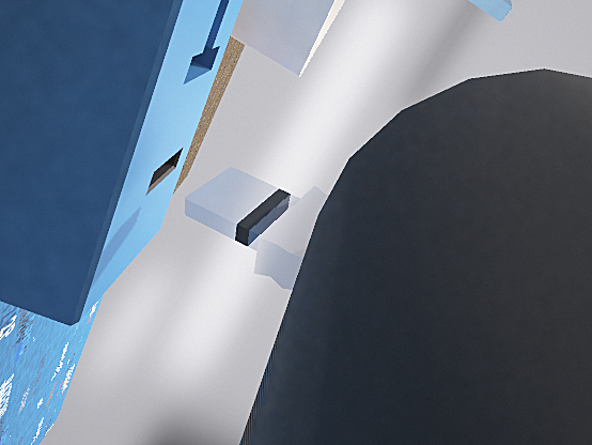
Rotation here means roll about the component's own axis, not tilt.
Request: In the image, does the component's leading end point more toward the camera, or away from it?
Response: away

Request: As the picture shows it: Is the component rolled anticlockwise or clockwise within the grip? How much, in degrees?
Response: anticlockwise, 14°

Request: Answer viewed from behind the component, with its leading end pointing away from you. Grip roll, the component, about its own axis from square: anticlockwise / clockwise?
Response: anticlockwise
